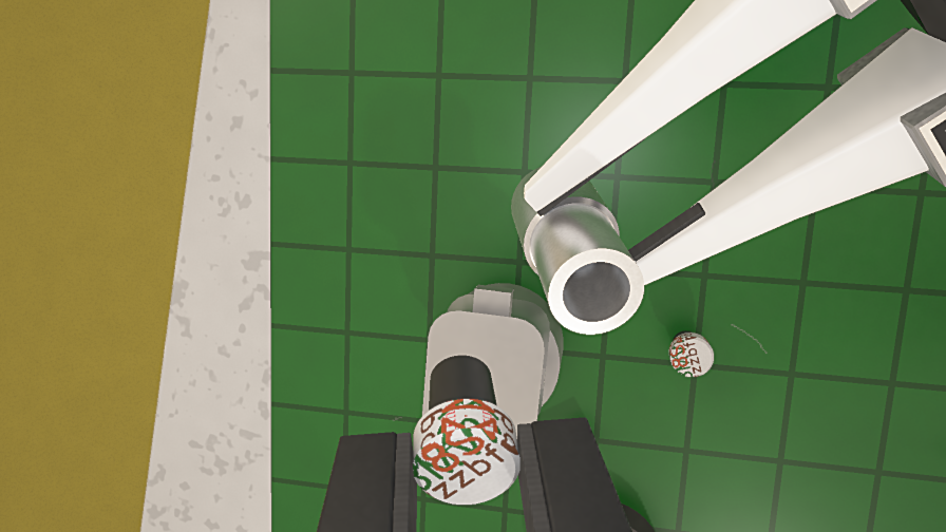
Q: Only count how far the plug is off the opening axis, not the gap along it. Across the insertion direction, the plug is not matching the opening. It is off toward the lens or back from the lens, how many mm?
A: Back from the lens, 5.5 mm.
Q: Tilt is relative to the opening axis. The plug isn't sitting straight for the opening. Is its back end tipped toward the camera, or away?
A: Away
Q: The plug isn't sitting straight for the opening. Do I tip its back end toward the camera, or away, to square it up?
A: Toward
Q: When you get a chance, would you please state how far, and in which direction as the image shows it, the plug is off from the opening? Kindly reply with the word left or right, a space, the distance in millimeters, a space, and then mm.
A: left 31.3 mm
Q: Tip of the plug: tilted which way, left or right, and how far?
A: 2° to the right
